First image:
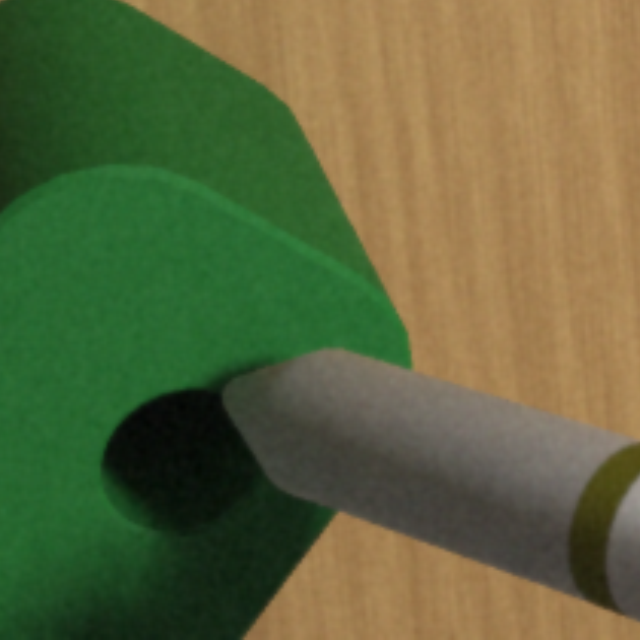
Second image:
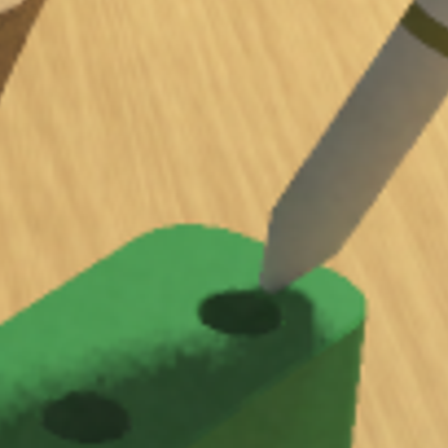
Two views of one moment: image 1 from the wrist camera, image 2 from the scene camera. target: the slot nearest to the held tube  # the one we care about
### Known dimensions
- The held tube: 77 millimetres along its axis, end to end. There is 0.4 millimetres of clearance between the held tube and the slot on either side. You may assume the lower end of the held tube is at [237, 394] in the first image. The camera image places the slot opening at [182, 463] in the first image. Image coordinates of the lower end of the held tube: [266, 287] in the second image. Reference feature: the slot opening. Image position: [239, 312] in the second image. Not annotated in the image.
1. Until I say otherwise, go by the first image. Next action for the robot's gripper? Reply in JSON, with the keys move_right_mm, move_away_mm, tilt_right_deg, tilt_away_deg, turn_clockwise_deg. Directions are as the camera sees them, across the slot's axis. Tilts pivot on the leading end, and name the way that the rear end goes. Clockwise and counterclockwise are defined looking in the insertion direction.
{"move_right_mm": -4.7, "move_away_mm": 3.9, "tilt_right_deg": -29, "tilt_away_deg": 0, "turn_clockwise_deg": 0}
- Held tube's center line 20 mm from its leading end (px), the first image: [430, 458]
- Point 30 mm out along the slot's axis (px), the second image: [257, 99]
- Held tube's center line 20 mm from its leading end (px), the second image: [354, 159]
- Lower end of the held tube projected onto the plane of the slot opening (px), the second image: [266, 292]
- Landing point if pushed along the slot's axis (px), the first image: [235, 389]
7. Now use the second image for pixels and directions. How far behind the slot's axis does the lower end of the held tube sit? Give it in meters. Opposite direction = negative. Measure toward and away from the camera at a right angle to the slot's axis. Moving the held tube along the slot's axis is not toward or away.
+0.0053
